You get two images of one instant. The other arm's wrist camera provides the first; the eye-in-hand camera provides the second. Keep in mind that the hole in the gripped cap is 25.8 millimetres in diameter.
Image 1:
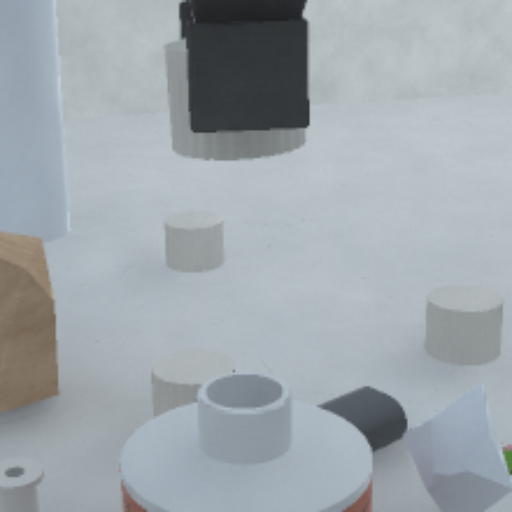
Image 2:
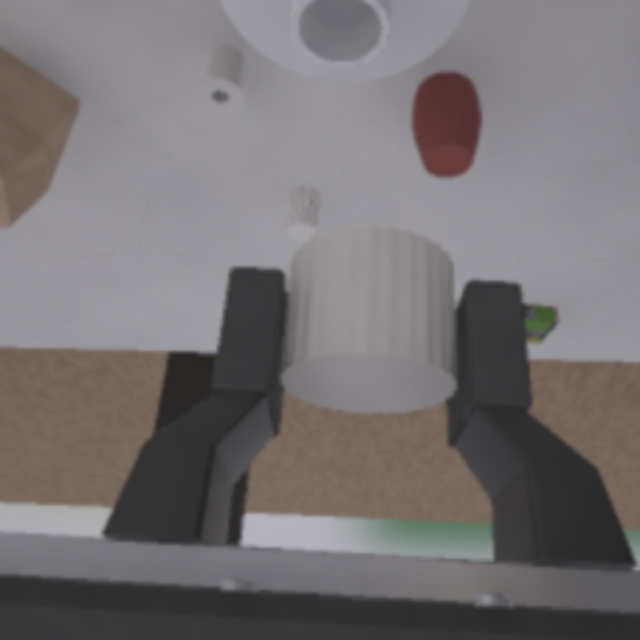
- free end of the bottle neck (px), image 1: [244, 390]
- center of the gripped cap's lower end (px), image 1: [239, 144]
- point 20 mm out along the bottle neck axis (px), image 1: [242, 318]
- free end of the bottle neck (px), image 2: [339, 29]
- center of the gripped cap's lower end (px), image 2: [371, 269]
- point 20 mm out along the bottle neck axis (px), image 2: [335, 88]
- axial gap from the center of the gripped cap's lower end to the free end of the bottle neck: 67 mm
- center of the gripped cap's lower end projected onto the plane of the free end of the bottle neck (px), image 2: [379, 33]
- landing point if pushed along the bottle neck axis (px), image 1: [245, 407]
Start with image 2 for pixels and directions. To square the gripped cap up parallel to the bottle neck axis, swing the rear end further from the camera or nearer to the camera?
nearer
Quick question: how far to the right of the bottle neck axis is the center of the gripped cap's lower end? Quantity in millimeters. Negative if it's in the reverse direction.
9
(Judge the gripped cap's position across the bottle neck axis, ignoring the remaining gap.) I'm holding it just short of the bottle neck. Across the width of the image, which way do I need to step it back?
To the left.
